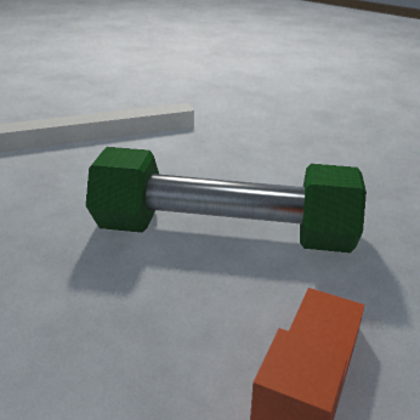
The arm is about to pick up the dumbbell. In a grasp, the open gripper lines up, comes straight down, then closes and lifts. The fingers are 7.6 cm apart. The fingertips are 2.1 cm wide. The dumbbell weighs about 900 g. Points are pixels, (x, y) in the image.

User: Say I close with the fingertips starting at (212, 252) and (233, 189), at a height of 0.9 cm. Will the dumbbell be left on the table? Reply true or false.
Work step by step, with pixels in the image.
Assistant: Way in: clear.
The fingers overlap it by 2.7 cm from their tips.
Width at the pads: 2.4 cm
Once gripped, the pads press on it head-on.
Weight: about 900 g
Center of mass: (225, 198), 0.1 cm horizontally from the middle of where it's gripped
The pads can hold that.
Answer: false
